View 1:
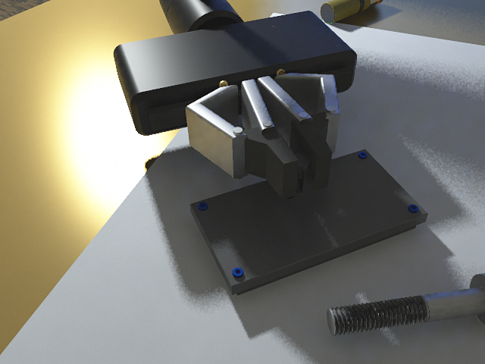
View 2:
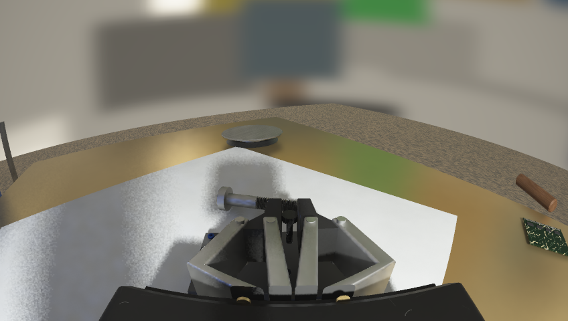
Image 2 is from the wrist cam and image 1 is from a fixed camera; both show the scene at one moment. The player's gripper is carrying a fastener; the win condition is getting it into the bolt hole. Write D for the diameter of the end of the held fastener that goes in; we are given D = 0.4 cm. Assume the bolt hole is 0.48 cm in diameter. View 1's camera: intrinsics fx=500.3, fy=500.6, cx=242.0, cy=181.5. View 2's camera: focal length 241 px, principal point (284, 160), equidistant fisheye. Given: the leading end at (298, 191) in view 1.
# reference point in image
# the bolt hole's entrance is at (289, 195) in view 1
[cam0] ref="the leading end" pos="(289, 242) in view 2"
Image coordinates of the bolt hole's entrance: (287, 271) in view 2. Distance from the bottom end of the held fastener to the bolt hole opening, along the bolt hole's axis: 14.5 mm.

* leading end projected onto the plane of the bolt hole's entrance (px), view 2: (289, 258)
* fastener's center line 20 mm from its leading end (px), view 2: (289, 215)
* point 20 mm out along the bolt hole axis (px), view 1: (291, 167)
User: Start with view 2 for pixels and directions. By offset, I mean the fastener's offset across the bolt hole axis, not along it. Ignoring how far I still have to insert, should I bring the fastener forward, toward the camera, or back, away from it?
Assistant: I should bring it forward.
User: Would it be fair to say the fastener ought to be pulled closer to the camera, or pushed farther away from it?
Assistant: pulled
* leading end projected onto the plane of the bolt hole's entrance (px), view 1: (296, 211)
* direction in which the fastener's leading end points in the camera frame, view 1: [0.02, 0.73, 0.68]
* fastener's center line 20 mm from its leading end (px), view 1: (301, 160)
